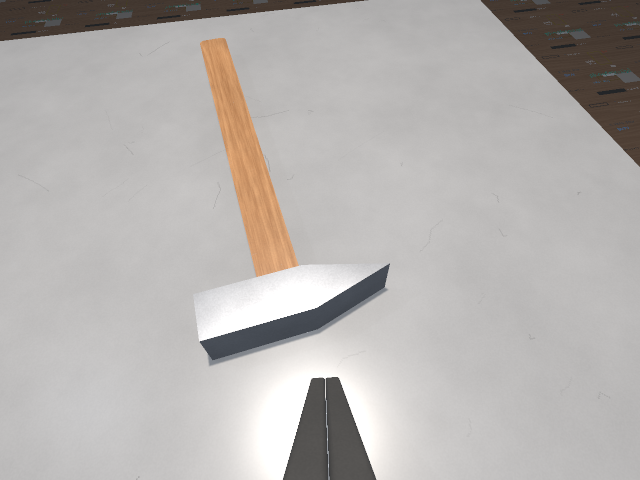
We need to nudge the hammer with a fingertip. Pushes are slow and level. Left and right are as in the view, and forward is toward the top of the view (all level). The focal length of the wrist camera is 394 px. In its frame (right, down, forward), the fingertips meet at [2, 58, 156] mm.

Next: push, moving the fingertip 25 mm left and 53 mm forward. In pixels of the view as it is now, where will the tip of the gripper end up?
[272, 271]

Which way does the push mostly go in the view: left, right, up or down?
up

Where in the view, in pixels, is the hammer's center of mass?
[272, 273]

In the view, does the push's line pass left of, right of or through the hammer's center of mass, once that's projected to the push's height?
Through it

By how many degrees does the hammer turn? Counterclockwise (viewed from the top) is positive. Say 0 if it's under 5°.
0
